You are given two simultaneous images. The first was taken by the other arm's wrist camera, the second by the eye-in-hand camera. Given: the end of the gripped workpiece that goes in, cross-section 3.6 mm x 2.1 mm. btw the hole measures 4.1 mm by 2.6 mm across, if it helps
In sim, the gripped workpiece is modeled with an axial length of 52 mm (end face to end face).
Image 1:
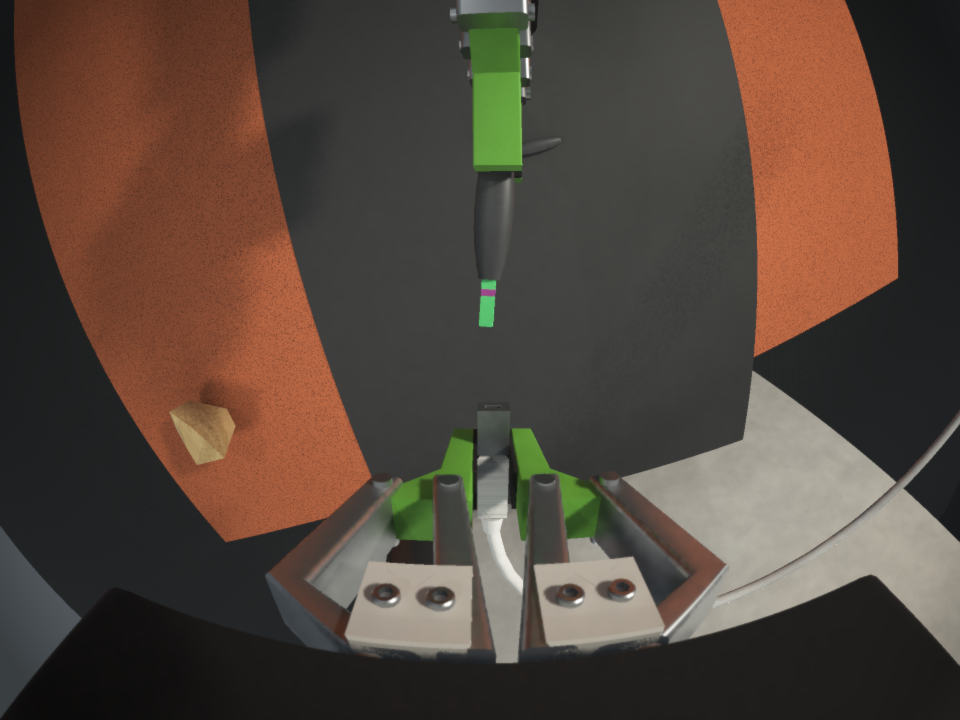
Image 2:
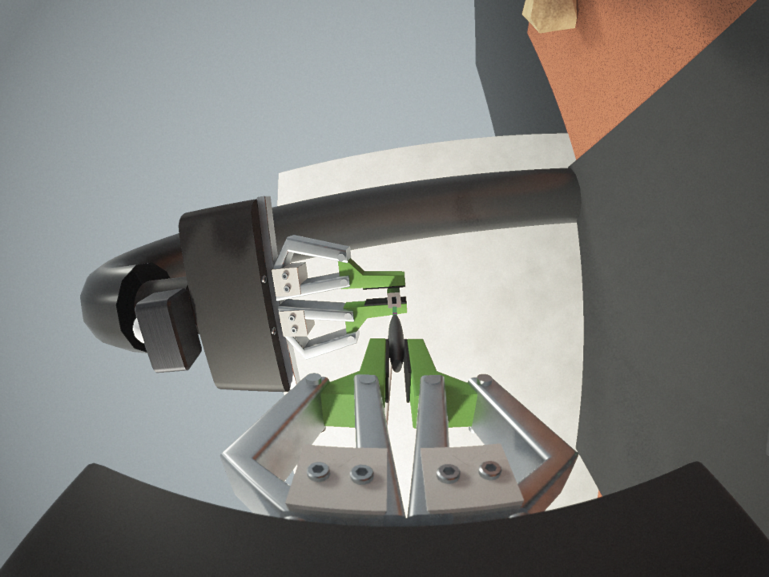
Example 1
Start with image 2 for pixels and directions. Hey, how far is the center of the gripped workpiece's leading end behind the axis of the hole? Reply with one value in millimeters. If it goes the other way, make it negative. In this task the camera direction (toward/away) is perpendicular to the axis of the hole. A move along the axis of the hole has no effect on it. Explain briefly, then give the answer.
Image 2: tip at [394, 309], hole at [394, 300]
Image 1: tip at [485, 326], hole at [493, 406]
Let g be the gap along the axis, d the offset away from image 2's camera, and s the offset to the right in image 2
s ≈ 0.0 mm
In image 2 it looks 4.6 mm out along the axis: 0.3 g + 0.95 d = 4.6
In image 1 it looks 21.2 mm out along the axis: 0.95 g + 0.33 s = 21.2
Solving: g = 22.3 mm, d = -2.2 mm
Answer: -2.2

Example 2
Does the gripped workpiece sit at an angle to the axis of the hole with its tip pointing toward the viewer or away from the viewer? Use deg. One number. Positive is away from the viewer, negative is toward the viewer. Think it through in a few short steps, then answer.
Tip at [394, 309]
50 mm back along its center line: [396, 363]
If it were straight, that would be at [396, 355]
The difference has a component of 8.1 px away from the viewer
At about 2.47 px/mm, that's 8.1 / 2.47 = 3.3 mm
Its back end leans asin(3.3 / 50) = 4° that way, so its tip points toward the viewer
Answer: -4
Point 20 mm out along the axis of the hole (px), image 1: [493, 335]
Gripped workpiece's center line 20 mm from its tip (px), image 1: [491, 250]
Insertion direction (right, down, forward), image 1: [0.00, 0.98, 0.22]
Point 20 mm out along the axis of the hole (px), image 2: [394, 312]
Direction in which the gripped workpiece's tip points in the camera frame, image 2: [0.01, -0.33, 0.95]
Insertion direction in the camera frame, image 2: [0.02, -0.26, 0.96]
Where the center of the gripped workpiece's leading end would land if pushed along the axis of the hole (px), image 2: [394, 296]
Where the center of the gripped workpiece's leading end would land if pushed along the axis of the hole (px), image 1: [485, 406]
